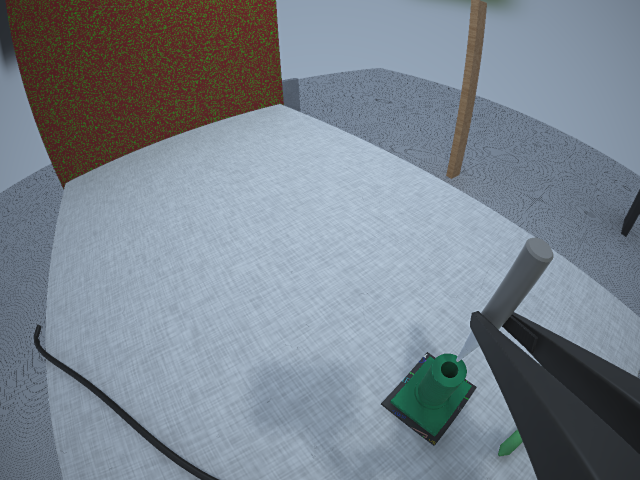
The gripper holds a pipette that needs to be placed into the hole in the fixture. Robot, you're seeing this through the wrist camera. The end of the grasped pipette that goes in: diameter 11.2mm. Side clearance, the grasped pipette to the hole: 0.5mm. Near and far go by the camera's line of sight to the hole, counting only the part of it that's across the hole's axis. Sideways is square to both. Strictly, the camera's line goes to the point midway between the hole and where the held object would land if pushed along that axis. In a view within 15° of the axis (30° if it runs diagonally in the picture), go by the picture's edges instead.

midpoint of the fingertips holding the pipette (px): (488, 316)
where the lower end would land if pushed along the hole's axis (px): (451, 369)
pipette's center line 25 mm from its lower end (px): (473, 341)
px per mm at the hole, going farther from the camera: 1.3
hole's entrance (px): (449, 369)
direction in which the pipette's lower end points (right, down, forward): [0.00, 0.71, 0.71]
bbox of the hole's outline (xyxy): [440, 361, 458, 378]
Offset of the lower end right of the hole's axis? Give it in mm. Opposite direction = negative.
0.7
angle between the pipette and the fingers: 57°
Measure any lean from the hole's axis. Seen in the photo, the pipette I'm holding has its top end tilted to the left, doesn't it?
No
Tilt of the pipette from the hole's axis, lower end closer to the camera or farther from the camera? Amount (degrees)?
1° farther
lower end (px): (457, 360)
